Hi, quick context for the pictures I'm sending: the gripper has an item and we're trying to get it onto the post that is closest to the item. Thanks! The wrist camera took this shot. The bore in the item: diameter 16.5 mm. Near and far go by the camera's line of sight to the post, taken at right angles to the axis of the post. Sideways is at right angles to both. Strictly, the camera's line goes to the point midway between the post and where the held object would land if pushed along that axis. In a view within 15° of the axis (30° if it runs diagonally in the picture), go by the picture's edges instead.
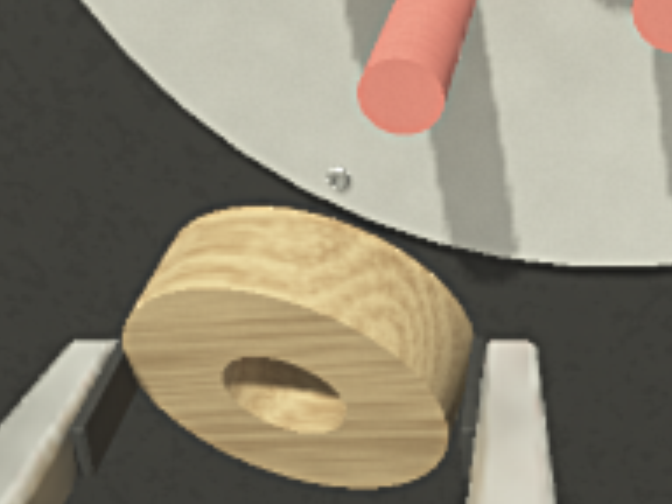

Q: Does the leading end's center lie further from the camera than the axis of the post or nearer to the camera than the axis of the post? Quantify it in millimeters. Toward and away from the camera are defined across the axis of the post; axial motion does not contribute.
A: Nearer, 0.7 mm

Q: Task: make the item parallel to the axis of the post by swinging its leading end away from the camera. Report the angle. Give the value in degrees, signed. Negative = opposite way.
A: 18

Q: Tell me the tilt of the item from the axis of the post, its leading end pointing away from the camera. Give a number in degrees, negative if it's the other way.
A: -18

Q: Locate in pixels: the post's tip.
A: x=400, y=97

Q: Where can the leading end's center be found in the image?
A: x=321, y=312

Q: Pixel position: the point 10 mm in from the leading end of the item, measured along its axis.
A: x=292, y=377

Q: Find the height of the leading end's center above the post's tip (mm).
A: 59.4 mm

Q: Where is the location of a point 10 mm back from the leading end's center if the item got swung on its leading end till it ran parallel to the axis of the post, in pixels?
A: x=301, y=364

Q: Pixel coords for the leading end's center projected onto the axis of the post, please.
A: x=317, y=316

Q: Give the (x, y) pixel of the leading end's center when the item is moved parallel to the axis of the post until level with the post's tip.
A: x=403, y=94

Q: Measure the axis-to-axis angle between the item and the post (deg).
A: 18 degrees
